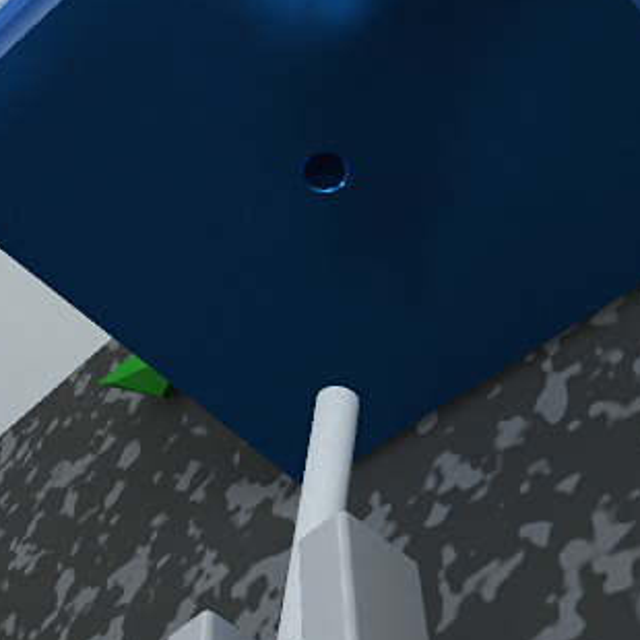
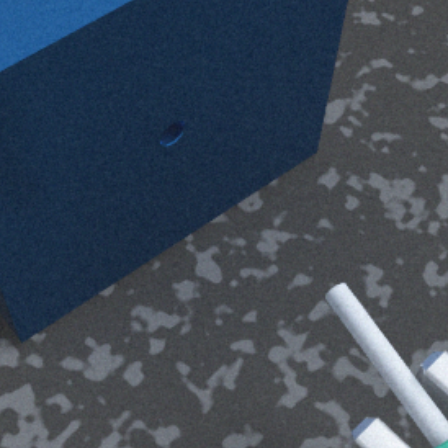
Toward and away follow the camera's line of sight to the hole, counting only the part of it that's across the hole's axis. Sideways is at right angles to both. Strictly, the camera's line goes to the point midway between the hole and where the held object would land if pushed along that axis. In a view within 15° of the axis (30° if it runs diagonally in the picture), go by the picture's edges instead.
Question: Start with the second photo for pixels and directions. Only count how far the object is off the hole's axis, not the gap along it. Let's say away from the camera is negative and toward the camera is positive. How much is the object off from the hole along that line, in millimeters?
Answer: -2.7 mm
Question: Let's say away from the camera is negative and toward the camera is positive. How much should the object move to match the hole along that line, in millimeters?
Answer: +2.7 mm
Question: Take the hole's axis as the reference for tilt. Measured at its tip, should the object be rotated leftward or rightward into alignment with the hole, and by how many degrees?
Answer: Leftward, 7°
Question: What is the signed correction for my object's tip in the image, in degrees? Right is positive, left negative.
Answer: -7°
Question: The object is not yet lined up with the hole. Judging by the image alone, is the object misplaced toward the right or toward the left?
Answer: Toward the right
